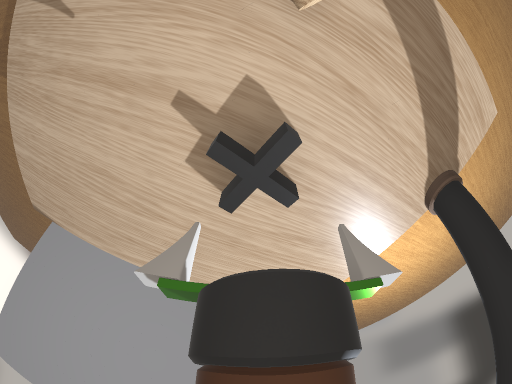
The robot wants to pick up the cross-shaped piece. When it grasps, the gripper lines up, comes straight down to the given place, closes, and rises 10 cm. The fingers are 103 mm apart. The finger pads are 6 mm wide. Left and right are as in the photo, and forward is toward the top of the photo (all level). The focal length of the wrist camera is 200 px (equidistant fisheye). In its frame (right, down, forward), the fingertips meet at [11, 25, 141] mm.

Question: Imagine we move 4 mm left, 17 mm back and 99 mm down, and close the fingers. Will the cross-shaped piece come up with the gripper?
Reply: Yes

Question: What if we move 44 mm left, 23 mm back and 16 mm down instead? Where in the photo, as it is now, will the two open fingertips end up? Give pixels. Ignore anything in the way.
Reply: [164, 226] and [277, 231]

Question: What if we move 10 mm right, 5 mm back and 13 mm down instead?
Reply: [216, 217] and [343, 218]
